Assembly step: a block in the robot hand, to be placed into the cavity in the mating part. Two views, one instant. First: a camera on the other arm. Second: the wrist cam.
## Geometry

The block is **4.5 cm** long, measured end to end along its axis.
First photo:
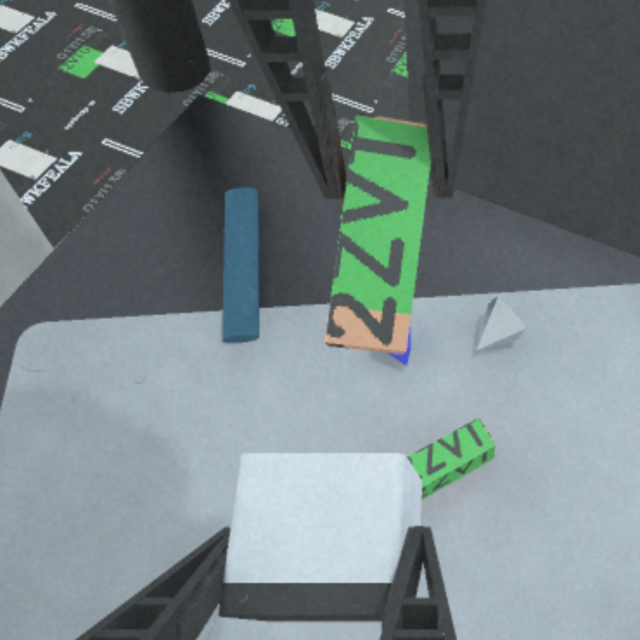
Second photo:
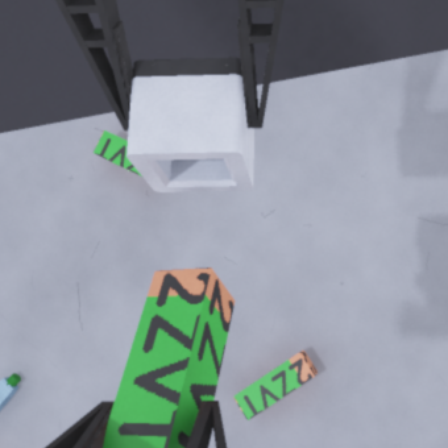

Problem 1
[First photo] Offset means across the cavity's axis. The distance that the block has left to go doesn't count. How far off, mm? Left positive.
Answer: -2.5 mm

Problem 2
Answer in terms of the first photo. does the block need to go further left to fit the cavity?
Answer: yes

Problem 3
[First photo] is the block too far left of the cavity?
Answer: no

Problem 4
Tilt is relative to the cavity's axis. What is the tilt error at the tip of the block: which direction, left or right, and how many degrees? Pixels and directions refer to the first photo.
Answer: Left, 2°

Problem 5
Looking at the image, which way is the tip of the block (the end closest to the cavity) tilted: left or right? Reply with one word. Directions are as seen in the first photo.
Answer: left

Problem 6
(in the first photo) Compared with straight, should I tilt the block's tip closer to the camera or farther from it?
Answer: Closer to the camera.

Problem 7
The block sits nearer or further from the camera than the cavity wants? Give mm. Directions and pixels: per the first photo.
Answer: Further, 9.2 mm.
